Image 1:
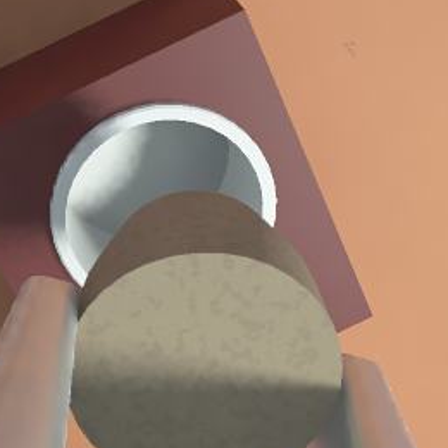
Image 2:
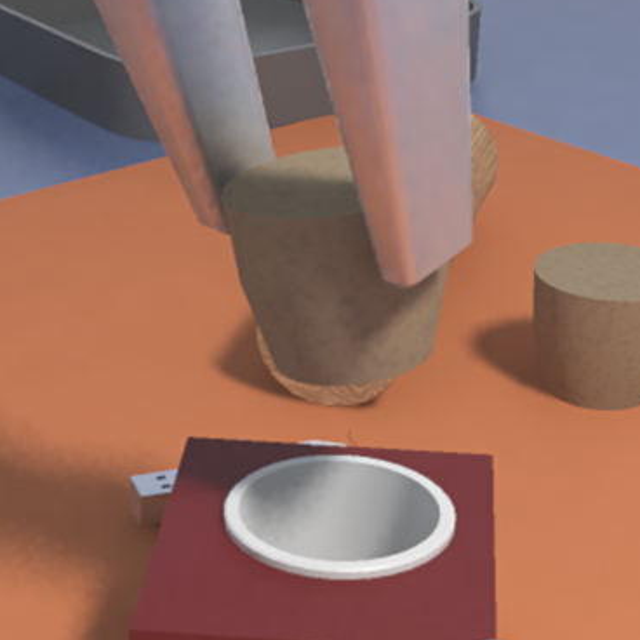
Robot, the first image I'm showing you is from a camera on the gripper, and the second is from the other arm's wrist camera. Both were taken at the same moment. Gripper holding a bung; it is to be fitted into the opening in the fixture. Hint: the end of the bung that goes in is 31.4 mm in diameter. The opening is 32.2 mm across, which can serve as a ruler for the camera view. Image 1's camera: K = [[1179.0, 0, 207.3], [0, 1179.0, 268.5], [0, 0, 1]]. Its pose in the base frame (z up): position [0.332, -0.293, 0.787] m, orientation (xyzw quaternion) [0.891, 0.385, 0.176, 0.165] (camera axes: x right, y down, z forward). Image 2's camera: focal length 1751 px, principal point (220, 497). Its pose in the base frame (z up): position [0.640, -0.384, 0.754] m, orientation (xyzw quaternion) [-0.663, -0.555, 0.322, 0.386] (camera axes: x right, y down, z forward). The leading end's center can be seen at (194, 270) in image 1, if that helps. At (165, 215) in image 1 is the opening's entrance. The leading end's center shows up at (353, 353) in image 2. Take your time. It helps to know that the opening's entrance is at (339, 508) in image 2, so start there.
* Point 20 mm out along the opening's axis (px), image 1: (187, 268)
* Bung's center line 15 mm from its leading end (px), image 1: (199, 324)
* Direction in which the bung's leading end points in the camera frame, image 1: [-0.05, -0.46, 0.89]
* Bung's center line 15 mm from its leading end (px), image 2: (343, 260)
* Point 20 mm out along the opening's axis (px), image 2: (343, 395)
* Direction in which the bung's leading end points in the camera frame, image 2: [0.13, 0.88, 0.45]
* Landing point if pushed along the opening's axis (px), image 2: (346, 501)
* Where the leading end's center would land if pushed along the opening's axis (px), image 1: (165, 199)
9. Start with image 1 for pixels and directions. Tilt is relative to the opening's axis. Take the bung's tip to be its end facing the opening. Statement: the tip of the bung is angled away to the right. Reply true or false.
true
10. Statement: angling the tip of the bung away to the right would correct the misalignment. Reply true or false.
false
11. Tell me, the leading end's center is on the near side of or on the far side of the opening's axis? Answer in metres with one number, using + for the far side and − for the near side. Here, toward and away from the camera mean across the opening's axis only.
-0.003
